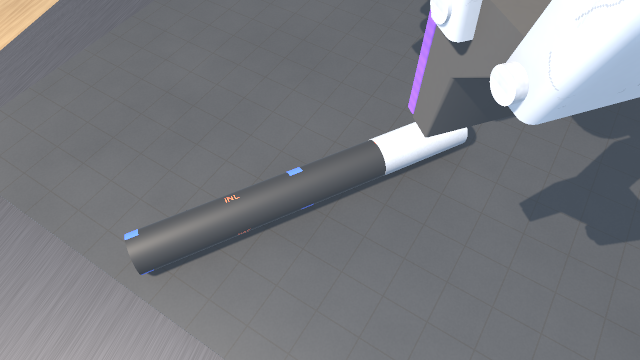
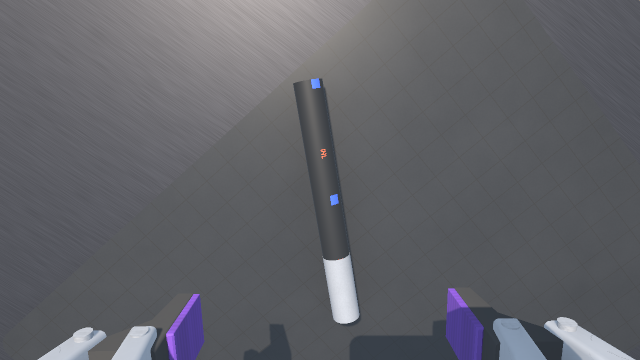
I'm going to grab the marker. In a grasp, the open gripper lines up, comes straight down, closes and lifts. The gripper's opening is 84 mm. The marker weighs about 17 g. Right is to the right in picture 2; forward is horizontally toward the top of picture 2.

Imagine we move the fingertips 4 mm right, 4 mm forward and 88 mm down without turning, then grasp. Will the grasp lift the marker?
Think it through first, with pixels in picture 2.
Open fingertips: [257, 226] and [401, 223]
Their height above the table: 7 mm
Way in: clear.
The fingers overlap it by 10 mm from their tips.
Width at the pads: 17 mm
Once gripped, the pads press on it head-on.
Weight: about 17 g
Center of mass: [328, 206], 12 mm horizontally from the middle of where it's gripped
The pads can hold that.
Answer: Yes.
